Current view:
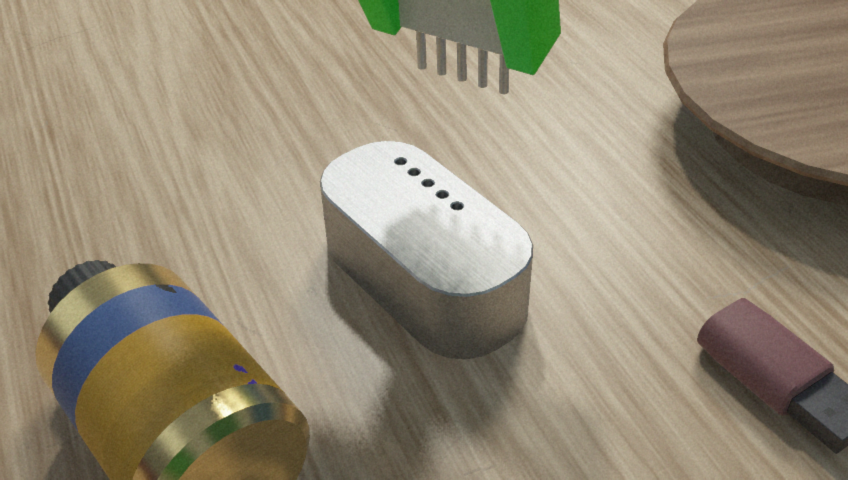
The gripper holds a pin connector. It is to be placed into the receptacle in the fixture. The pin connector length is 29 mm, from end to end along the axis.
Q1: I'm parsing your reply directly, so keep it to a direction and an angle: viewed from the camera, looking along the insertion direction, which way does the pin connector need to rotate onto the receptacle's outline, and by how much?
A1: clockwise 18°

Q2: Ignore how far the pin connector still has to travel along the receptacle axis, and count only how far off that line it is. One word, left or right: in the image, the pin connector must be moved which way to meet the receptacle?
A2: left

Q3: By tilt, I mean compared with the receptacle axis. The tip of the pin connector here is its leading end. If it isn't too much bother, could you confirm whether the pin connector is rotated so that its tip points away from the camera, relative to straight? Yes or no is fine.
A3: No

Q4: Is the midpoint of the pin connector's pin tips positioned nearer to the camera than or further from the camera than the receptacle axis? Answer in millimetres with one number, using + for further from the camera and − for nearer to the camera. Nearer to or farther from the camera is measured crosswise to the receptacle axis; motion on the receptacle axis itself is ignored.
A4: 6

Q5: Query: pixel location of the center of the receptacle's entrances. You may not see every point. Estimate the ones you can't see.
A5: (428, 182)

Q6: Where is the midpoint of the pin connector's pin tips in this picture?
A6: (462, 79)

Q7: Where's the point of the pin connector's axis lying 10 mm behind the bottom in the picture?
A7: (461, 36)

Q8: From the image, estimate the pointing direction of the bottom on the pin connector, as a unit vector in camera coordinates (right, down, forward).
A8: [0.04, 0.77, 0.64]

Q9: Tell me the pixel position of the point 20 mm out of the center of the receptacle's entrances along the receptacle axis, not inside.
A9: (426, 109)

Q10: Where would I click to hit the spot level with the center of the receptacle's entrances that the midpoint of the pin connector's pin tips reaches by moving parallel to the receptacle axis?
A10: (461, 166)
